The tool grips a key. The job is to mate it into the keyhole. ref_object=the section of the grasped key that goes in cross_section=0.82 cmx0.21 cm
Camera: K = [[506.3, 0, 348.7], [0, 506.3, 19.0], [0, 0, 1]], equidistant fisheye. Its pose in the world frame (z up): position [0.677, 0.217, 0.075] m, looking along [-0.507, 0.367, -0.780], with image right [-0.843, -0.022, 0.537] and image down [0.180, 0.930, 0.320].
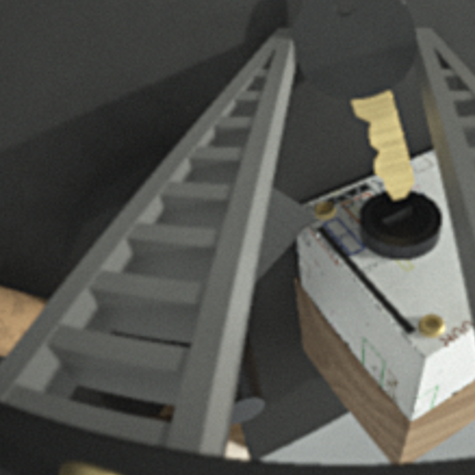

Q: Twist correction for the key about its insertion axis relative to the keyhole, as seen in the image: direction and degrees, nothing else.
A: counterclockwise 32°
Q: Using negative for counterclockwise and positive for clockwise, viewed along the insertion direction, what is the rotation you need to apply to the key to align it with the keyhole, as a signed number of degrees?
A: -32°
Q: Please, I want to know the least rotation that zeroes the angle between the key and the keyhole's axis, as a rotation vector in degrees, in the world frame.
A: [-18, 0, -7]
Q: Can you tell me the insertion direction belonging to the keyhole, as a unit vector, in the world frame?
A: [-0.03, 1.00, 0.00]
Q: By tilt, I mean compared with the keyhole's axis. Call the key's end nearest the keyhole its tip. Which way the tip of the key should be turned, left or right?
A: It should be turned to the left.
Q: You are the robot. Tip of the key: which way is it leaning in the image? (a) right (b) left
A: a
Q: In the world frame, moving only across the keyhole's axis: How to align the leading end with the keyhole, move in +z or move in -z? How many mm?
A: 0 mm
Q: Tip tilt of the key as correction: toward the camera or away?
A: As correction, the tip should be tilted 9° away from the camera.
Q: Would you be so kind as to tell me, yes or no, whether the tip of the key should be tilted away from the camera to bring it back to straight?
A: Yes
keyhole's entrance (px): x=400, y=216
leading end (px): x=399, y=195
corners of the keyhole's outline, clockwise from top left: x=382, y=220, x=412, y=206, x=418, y=211, x=388, y=226
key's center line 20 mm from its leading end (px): x=376, y=115
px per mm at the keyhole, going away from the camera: 3.0
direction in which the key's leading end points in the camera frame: [0.27, 0.94, 0.19]
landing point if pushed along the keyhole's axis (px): x=397, y=218
